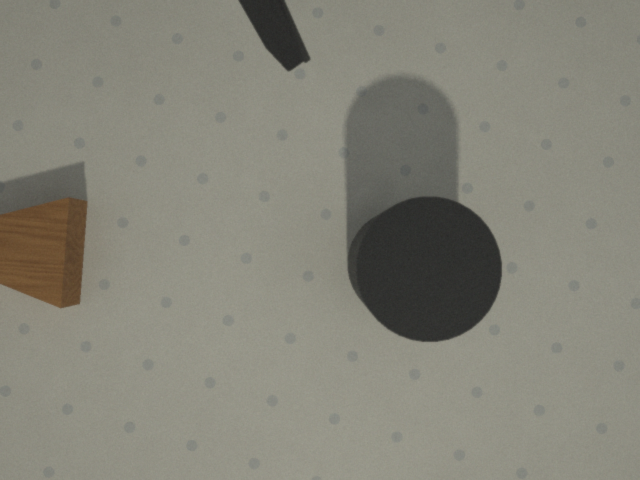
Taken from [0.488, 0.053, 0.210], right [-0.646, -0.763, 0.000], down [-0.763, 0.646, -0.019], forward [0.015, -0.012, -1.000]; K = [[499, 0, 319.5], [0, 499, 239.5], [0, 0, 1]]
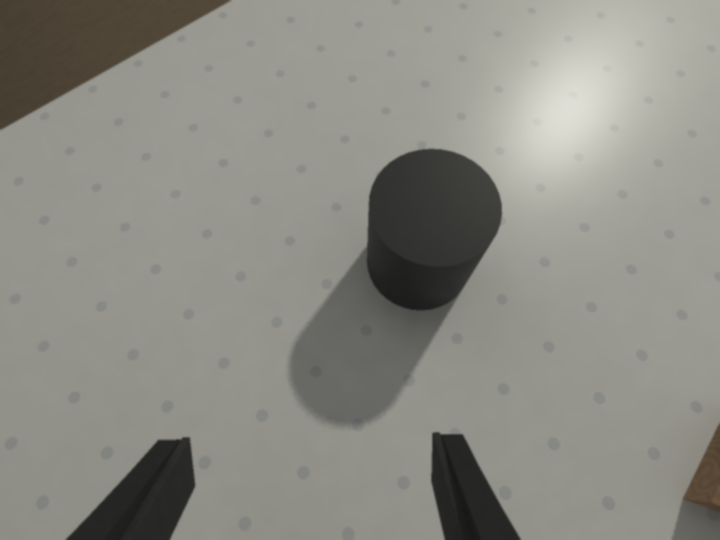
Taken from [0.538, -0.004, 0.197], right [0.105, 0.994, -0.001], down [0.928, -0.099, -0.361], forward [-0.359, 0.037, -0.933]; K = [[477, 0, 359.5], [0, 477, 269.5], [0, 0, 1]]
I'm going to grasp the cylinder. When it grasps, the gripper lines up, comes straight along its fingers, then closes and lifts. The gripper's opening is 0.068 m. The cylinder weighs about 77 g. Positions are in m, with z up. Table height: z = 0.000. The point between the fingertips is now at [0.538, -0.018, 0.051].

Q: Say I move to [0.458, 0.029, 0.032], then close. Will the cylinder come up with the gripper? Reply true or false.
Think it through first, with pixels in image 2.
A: Open fingertips: [336, 225] and [511, 222]
Their height above the table: 0.032 m
Way in: clear.
The fingers overlap it by 0.030 m from their tips.
Width at the pads: 0.045 m
Once gripped, the pads press on it head-on.
Weight: about 77 g
Center of mass: [425, 236]
The pads can hold that.
Answer: true

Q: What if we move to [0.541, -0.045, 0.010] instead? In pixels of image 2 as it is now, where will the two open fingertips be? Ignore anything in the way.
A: [154, 477] and [343, 473]

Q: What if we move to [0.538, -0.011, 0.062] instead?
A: [204, 459] and [462, 454]

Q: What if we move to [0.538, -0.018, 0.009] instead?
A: [230, 459] and [415, 456]

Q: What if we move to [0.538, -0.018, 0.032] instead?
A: [212, 460] and [423, 456]

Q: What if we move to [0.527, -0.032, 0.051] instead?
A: [145, 426] and [377, 422]

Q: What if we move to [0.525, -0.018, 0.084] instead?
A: [146, 402] and [442, 397]

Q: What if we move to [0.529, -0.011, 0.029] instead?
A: [234, 430] and [438, 426]
